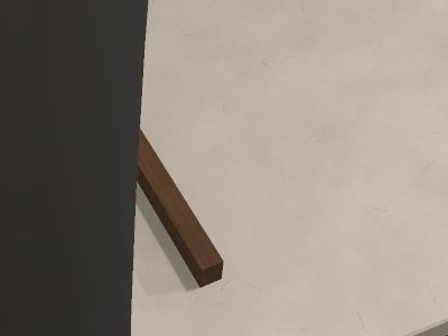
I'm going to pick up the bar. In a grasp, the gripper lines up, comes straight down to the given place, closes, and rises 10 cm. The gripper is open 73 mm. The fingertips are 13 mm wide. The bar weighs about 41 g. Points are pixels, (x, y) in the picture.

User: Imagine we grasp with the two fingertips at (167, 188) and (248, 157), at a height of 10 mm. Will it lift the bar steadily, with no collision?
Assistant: No
